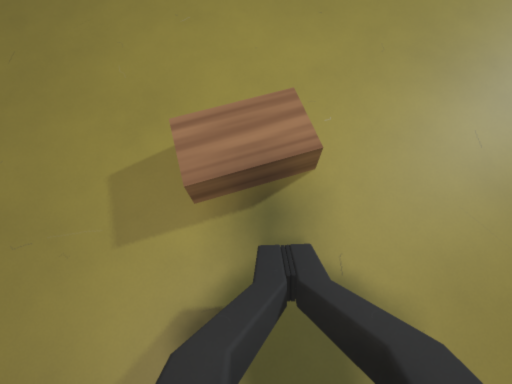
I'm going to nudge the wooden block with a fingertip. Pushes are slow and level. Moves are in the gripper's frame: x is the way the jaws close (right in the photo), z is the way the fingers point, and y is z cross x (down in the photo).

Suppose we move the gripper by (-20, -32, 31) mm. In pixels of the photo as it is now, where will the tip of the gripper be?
(234, 160)

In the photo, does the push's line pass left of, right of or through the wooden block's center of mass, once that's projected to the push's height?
Left of it

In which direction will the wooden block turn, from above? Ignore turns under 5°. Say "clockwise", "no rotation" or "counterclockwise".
clockwise

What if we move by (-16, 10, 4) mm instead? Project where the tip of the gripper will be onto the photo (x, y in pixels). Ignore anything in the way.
(246, 272)
